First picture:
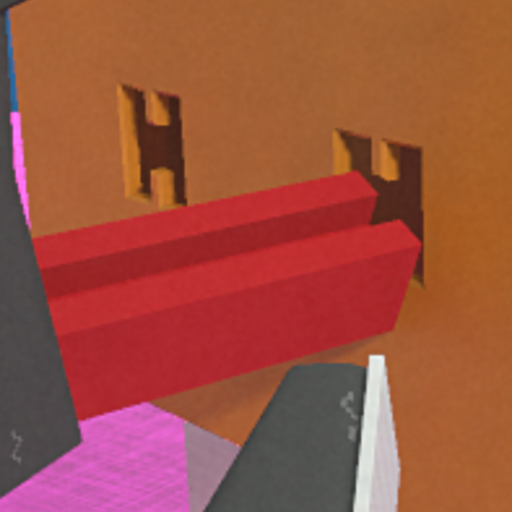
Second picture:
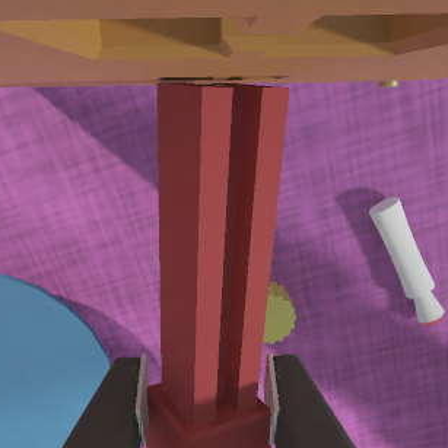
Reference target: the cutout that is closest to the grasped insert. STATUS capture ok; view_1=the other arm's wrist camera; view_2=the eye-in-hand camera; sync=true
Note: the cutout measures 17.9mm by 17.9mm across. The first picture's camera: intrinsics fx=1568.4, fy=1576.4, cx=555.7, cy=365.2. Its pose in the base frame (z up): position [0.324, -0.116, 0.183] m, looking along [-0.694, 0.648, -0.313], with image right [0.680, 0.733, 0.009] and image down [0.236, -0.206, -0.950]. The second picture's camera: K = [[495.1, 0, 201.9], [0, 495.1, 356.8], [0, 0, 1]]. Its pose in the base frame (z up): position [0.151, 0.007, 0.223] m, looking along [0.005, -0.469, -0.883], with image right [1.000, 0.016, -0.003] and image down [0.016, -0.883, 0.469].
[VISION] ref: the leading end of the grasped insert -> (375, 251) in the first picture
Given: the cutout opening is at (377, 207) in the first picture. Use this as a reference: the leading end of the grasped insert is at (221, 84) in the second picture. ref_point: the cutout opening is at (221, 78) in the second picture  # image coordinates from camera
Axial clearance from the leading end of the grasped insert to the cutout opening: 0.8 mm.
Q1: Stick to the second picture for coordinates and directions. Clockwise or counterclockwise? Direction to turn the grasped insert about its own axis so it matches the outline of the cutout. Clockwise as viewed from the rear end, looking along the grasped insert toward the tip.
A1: Counterclockwise

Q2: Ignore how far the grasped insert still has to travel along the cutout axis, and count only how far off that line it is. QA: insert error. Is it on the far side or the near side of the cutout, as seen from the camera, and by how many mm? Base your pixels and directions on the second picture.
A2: Far side, 5.9 mm

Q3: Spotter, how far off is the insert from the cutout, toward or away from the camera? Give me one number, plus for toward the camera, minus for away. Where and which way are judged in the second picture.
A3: -5.9 mm

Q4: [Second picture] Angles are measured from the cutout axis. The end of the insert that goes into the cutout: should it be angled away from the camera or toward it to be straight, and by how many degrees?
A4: Away from the camera, 3°

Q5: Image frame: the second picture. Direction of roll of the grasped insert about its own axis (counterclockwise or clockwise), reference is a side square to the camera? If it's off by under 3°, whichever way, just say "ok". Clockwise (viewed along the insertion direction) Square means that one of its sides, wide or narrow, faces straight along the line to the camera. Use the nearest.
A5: Clockwise

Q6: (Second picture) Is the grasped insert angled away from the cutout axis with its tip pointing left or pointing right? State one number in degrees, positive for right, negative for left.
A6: 3

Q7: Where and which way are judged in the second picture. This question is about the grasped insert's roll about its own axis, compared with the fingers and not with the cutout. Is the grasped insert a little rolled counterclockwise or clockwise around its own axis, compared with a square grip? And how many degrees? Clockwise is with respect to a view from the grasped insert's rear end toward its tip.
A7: Clockwise, 29°
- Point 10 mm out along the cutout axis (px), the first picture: (318, 218)
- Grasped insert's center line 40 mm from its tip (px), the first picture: (107, 318)
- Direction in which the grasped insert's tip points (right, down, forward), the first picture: [0.74, -0.25, 0.62]
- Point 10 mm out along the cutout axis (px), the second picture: (220, 150)
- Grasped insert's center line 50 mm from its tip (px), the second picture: (209, 351)
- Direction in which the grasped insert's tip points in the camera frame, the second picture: [0.03, -0.86, -0.51]
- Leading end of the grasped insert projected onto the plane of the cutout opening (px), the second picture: (221, 79)
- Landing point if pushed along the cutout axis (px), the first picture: (379, 250)
